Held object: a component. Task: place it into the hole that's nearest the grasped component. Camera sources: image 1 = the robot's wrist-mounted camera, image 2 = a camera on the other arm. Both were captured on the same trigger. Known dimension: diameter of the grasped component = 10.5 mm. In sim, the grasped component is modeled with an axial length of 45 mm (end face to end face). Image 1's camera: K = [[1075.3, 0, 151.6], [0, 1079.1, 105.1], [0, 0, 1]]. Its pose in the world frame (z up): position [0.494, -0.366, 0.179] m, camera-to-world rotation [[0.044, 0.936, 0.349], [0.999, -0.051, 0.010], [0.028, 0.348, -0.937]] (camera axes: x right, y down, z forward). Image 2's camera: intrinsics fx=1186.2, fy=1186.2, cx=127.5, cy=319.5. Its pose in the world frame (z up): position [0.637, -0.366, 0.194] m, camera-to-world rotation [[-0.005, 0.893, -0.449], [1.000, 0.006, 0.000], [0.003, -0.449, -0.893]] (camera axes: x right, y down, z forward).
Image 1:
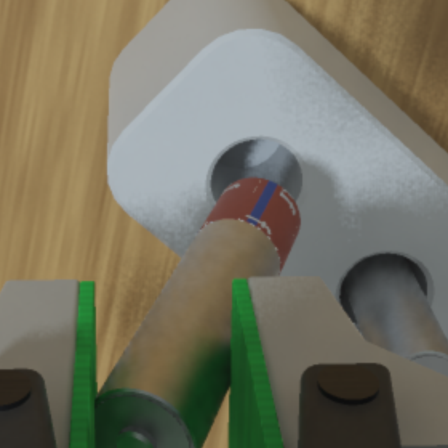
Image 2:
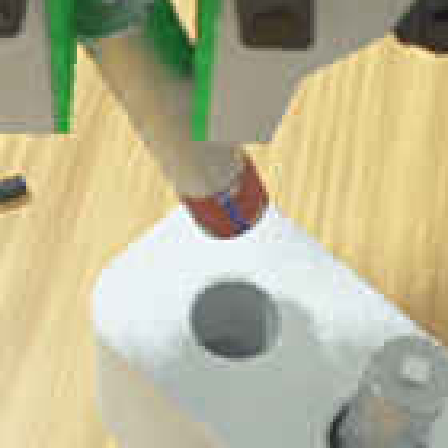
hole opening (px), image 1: (257, 184)
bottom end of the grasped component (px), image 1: (259, 215)
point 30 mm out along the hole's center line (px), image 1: (287, 291)
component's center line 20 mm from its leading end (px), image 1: (214, 299)
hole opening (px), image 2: (235, 316)
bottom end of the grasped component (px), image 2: (230, 206)
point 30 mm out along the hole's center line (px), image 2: (256, 207)
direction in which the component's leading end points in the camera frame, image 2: [0.35, 0.41, 0.84]
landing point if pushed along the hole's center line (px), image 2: (219, 282)
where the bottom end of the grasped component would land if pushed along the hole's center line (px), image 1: (241, 148)

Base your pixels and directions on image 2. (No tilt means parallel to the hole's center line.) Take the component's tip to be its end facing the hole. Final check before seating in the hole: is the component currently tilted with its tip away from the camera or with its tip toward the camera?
It is tilted with its tip 5° away from the camera.

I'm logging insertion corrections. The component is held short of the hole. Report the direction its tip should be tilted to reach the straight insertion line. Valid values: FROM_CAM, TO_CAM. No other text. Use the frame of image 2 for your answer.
TO_CAM

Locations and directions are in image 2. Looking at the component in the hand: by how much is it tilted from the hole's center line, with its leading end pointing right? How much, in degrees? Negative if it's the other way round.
20

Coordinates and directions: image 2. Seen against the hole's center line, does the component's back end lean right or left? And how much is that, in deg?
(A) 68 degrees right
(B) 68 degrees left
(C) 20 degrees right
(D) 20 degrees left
D

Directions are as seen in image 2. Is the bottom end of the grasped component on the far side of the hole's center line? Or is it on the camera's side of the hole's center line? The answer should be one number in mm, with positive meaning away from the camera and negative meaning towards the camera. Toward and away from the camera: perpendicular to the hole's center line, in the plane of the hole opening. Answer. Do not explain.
5.2

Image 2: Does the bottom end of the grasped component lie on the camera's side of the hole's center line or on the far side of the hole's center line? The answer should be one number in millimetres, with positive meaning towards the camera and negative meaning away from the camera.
-5.2
